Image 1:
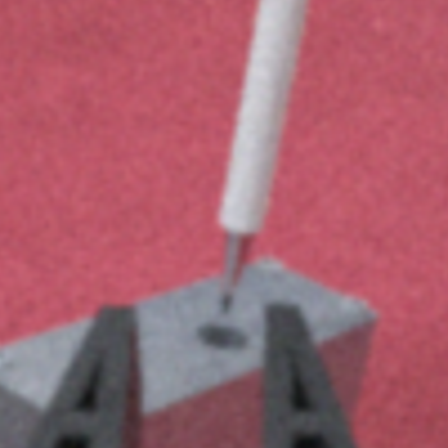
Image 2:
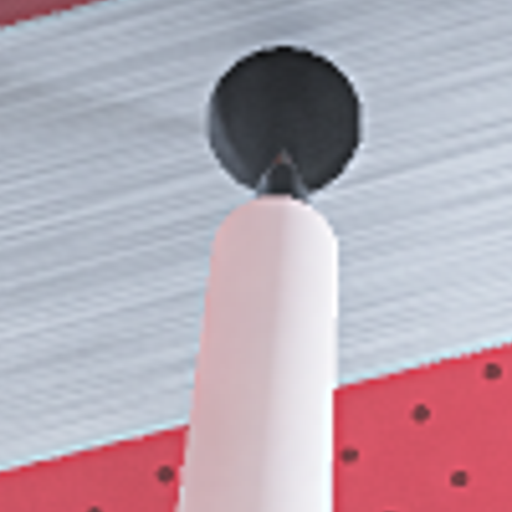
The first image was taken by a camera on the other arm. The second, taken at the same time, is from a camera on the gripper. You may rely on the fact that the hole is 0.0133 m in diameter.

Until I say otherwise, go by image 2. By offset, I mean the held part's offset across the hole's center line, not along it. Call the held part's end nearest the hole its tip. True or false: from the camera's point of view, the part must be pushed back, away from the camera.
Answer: False
